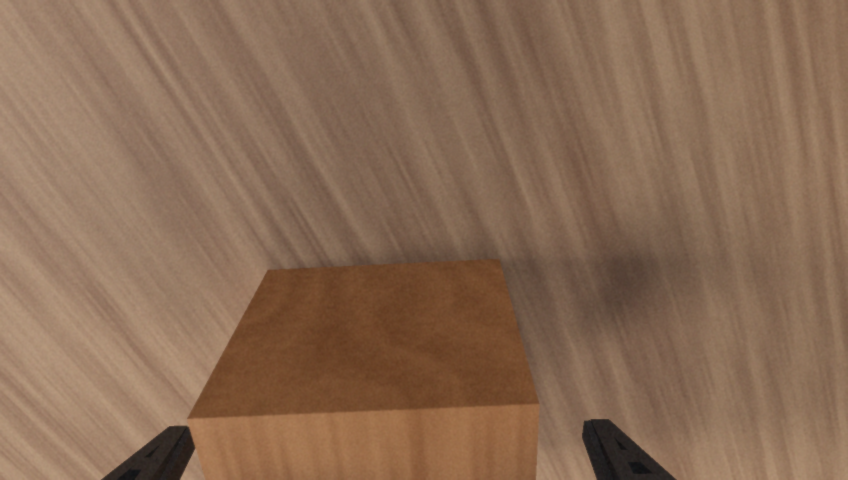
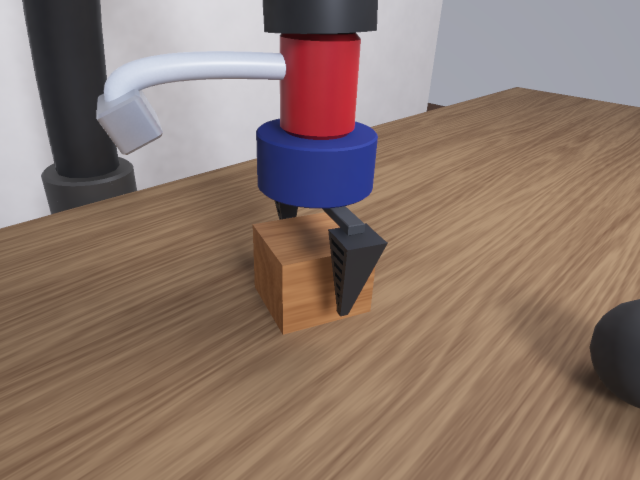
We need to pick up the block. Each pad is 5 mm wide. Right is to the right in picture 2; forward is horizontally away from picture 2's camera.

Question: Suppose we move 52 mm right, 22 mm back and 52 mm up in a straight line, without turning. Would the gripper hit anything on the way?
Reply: Yes
